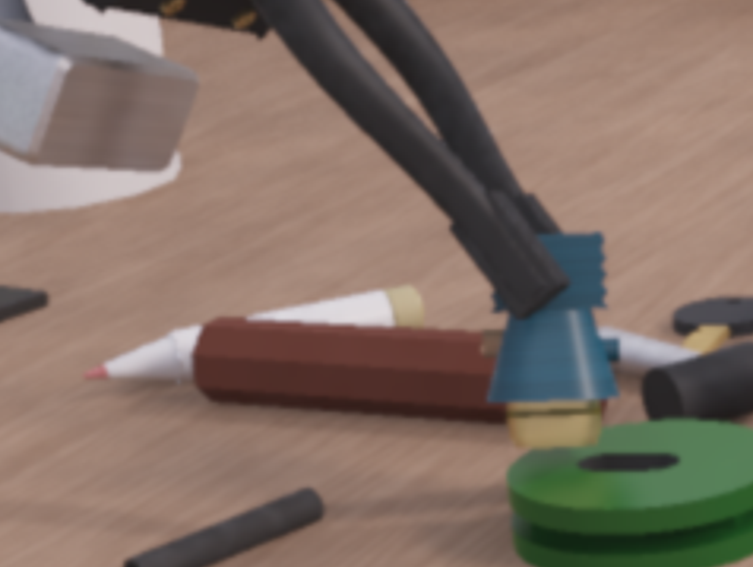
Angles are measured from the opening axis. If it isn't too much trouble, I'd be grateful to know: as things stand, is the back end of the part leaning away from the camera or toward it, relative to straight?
Away

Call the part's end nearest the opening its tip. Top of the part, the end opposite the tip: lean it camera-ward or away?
Camera-ward

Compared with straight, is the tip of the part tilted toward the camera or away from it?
The tip is tilted 14° toward the camera.

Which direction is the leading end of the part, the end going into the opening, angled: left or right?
left

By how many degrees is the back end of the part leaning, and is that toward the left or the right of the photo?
3°, toward the right.

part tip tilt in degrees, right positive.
-3

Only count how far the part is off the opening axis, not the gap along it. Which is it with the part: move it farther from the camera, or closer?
Move it closer to the camera, 4.6 mm.

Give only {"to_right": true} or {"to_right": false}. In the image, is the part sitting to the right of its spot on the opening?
{"to_right": false}
